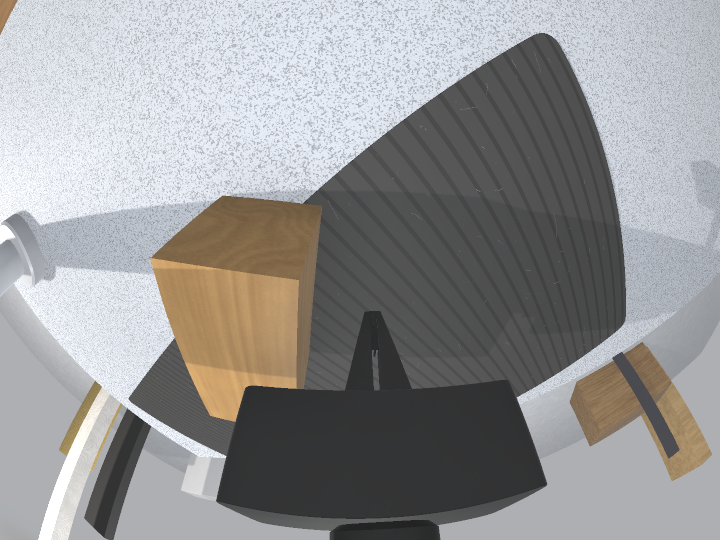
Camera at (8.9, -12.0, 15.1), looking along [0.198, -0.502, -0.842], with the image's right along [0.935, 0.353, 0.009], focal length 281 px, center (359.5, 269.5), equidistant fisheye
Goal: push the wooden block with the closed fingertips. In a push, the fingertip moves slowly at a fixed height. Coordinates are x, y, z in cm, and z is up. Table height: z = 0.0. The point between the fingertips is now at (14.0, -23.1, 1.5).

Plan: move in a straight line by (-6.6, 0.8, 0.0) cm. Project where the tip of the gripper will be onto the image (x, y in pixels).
(275, 276)

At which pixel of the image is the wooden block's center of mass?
(255, 323)

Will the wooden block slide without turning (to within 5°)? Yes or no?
No

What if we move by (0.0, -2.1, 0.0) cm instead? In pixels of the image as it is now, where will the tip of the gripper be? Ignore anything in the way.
(360, 336)
